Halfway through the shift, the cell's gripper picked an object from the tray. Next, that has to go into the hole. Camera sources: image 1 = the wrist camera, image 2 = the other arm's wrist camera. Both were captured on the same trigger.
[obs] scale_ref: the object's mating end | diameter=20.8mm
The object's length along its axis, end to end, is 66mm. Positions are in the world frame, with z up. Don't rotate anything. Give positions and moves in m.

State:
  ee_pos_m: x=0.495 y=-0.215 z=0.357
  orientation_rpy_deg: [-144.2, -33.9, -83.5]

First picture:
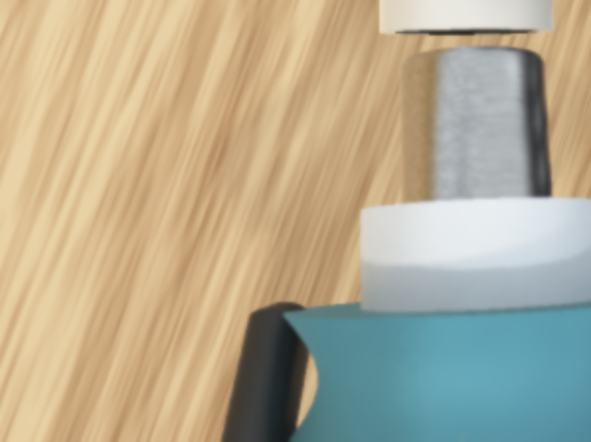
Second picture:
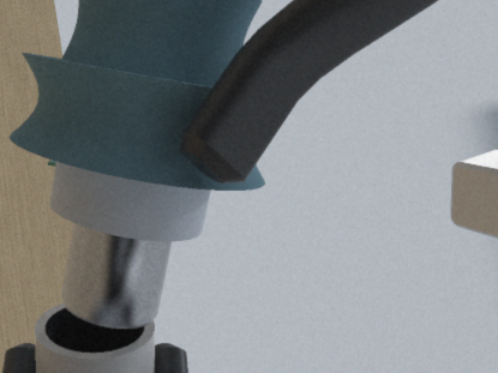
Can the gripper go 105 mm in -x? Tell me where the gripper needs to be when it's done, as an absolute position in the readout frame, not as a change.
x=0.390 y=-0.215 z=0.357
